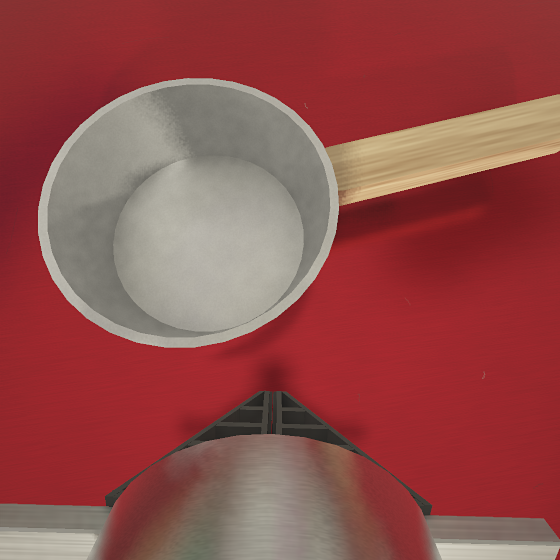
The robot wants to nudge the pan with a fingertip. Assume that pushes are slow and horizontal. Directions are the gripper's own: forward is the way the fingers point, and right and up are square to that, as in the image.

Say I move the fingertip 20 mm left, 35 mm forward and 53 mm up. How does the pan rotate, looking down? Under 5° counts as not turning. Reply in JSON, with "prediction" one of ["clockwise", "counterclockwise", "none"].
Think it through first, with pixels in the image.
The push goes from (272, 400) to (229, 234).
In the image, it goes mostly up.
The center of mass is at (226, 220). Projected to the push's height, it's at (219, 199).
The push's line passes through the center of mass.
Pushing up, through the center of mass, slides it with almost no turn.
Answer: {"prediction": "none"}

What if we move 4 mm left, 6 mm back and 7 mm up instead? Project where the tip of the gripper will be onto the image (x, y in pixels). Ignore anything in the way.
(259, 394)

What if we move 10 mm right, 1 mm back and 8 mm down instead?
(298, 421)

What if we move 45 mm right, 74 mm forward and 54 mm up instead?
(365, 224)

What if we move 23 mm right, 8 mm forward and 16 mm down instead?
(329, 422)
